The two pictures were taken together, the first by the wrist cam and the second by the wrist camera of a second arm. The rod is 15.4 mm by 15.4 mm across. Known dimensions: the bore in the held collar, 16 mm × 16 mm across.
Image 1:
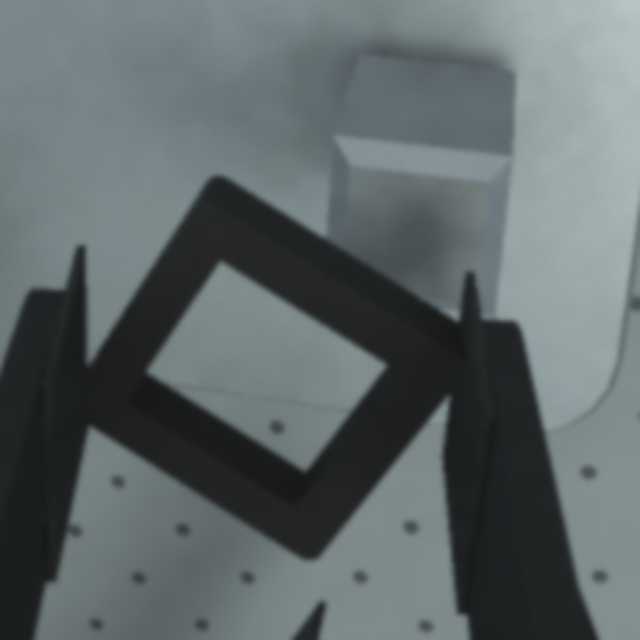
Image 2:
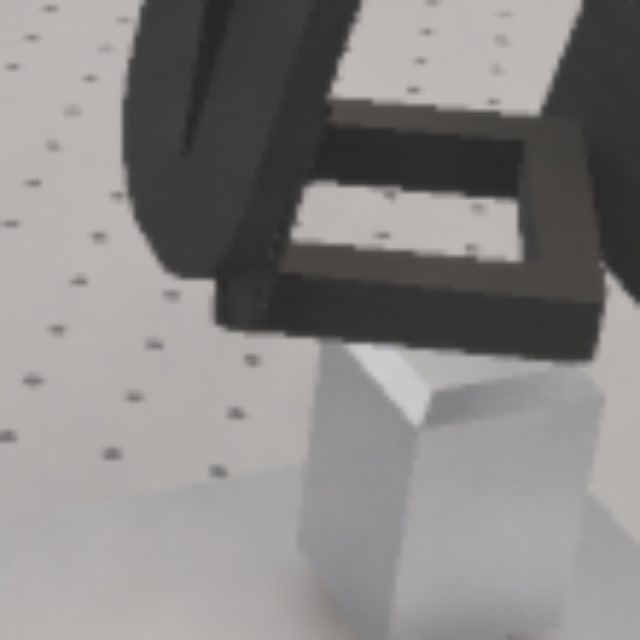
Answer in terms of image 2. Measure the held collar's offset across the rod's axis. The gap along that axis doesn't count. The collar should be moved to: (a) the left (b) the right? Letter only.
b
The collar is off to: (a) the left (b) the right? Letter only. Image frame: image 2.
a
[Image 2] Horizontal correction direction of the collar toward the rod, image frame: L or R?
R
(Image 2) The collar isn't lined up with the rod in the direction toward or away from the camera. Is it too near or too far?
Too near
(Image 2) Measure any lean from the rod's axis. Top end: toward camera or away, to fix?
away
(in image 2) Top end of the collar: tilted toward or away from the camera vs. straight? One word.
toward
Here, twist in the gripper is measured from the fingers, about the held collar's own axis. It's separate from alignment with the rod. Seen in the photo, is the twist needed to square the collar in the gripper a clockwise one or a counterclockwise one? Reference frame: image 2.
It's a counterclockwise twist.
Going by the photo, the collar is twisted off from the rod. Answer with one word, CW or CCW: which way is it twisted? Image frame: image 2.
CW
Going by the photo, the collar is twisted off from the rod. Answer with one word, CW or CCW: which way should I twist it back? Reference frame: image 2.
CCW
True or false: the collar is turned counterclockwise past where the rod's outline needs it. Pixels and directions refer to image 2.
False
